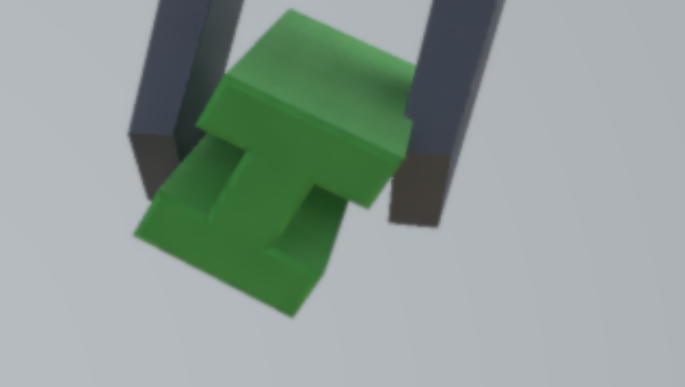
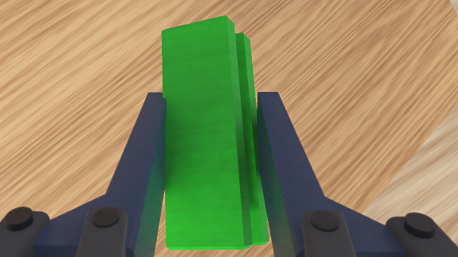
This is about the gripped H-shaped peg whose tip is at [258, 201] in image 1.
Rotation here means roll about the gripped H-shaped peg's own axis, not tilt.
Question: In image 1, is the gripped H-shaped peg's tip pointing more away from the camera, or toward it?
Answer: toward
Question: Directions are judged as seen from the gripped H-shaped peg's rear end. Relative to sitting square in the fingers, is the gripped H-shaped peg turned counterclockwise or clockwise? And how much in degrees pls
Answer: counterclockwise, 23°
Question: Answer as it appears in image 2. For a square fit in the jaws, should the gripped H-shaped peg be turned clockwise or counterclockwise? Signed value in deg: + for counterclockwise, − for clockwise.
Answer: -23
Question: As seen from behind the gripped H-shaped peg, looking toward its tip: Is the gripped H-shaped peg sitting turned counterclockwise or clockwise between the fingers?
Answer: counterclockwise
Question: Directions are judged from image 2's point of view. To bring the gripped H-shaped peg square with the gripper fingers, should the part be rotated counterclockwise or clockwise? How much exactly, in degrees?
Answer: clockwise, 23°
